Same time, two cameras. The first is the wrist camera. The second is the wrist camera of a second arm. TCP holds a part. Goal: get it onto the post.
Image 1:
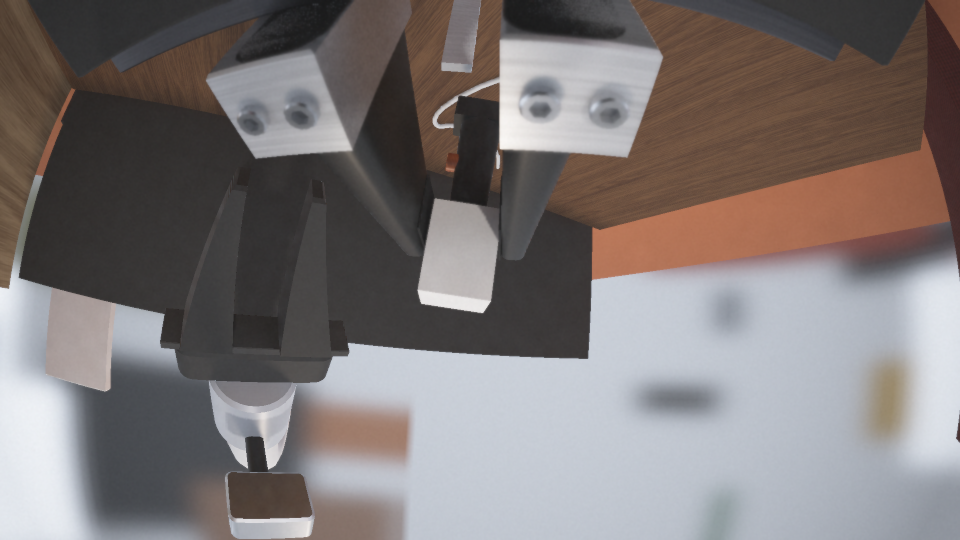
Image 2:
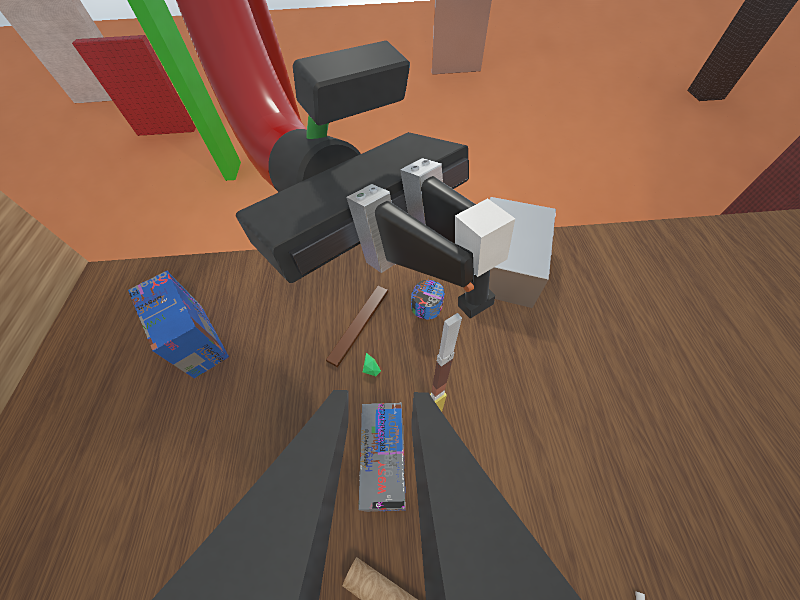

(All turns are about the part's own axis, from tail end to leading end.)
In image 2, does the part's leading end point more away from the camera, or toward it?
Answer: away
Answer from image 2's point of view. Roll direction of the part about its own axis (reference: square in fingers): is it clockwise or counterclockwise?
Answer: clockwise
